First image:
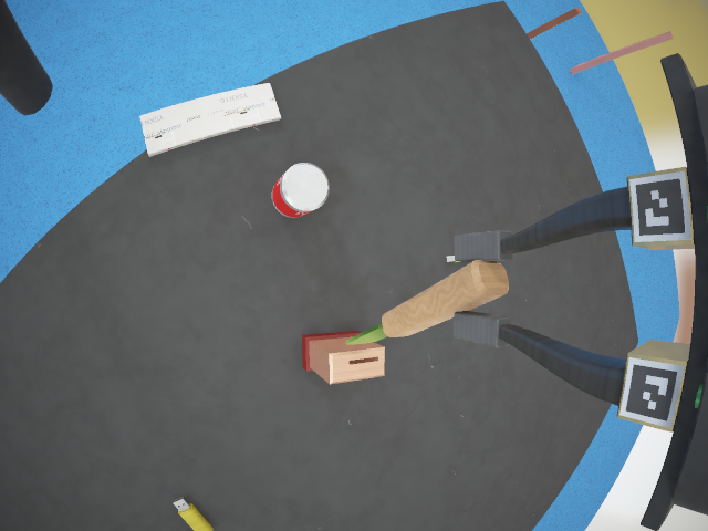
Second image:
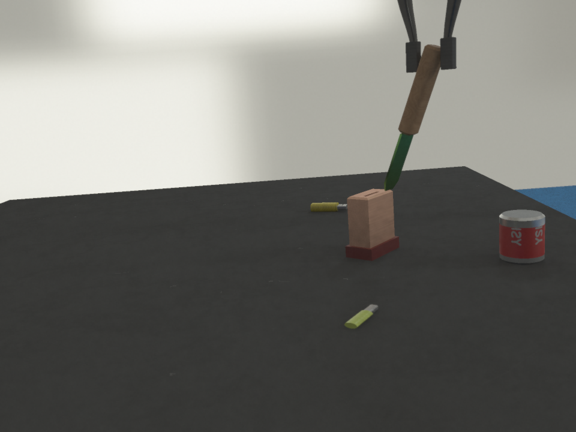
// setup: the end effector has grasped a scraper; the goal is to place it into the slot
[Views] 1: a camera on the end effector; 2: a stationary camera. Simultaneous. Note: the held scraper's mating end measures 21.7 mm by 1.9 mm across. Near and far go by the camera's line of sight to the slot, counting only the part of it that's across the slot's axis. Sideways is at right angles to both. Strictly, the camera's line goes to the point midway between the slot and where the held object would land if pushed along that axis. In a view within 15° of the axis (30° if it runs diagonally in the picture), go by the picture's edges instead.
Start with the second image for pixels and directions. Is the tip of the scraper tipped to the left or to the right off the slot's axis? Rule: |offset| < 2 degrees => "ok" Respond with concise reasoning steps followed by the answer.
Tip at [388, 189]
50 mm back along its center line: [405, 137]
If it were straight, that would be at [386, 134]
The difference has a component of 19.0 px to the right
At about 1.16 px/mm, that's 19.0 / 1.16 = 16.4 mm
Its tail end leans asin(16.4 / 50) = 19° that way, so its tip points to the left
So: Left
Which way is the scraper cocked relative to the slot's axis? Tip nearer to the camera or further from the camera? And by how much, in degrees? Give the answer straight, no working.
11 degrees further
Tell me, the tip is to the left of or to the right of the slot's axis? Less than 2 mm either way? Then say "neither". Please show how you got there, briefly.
Tip at [388, 189], slot at [371, 194]
Gap along the axis ≈ 3.2 mm
Pushed straight in, it lands at [388, 193]
Its miss has a component of 17.5 px to the right
Scale that way ≈ 1.12 px/mm
Offset = 17.5 / 1.12 = 15.6 mm
So: Right
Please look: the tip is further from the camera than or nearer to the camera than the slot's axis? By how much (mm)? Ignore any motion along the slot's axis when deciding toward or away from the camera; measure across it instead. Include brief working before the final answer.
The second image: tip at [388, 189], slot at [371, 194]
The first image: tip at [356, 343], slot at [364, 360]
Let g be the gap along the axis, d the offset away from the second image's camera, and s the offset to the right in the second image
s ≈ 15.7 mm
In the second image it looks 2.9 mm out along the axis: 0.98 g + 0.18 d = 2.9
In the first image it looks -7.9 mm across the axis (down is positive): 0.89 d - 0.45 s = -7.9
Solving: g = 3.1 mm, d = -0.9 mm
So: 0.9 mm nearer
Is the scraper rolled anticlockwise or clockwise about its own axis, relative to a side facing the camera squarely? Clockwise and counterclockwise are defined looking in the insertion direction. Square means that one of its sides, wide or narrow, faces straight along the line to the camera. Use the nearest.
Clockwise
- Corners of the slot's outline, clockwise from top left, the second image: [363, 196], [376, 191], [379, 191], [366, 196]
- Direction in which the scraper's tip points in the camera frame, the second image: [-0.23, 0.88, 0.42]
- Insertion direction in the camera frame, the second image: [0.08, 0.97, 0.21]
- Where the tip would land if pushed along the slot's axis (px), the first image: [354, 342]
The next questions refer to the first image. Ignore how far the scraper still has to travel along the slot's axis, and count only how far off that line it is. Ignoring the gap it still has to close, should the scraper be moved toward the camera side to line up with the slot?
No
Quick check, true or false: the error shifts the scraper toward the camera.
True
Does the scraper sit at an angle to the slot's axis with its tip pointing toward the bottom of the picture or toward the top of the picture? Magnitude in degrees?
18 degrees down
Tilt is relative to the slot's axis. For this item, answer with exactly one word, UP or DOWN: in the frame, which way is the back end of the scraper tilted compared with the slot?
UP
